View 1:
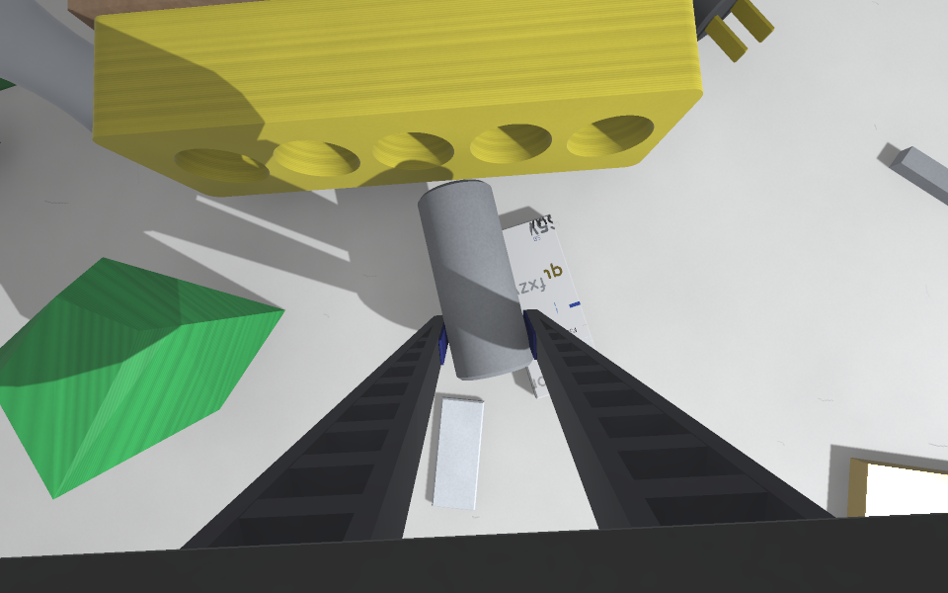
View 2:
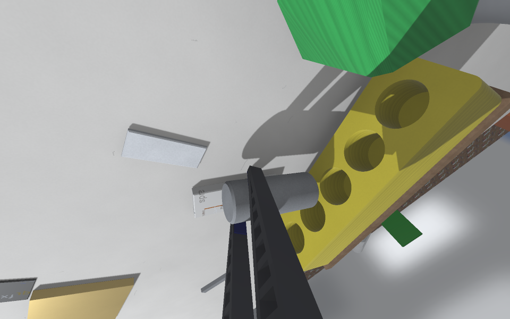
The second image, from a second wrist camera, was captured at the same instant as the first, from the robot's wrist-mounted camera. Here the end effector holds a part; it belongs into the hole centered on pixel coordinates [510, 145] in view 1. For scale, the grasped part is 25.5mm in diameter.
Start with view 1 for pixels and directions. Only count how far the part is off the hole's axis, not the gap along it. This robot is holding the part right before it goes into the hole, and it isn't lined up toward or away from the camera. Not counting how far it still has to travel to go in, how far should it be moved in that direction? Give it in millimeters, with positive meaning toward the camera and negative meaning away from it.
+7.8 mm
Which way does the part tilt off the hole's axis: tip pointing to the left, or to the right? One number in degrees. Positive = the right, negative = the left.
-10
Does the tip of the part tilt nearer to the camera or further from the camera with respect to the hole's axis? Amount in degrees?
0°
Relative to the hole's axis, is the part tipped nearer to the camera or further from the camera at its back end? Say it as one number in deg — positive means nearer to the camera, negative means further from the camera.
0
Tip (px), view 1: (454, 194)
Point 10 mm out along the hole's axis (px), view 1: (512, 176)
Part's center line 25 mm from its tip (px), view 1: (471, 266)
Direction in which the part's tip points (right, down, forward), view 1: [-0.23, -0.97, 0.08]
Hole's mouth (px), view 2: (311, 214)
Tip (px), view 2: (307, 189)
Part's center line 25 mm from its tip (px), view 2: (277, 194)
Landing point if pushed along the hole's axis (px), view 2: (318, 189)
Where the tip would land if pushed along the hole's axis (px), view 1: (452, 161)
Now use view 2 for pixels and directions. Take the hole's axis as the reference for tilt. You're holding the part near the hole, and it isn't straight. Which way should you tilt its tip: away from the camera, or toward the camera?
away
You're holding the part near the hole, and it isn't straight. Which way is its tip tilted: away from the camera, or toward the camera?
toward
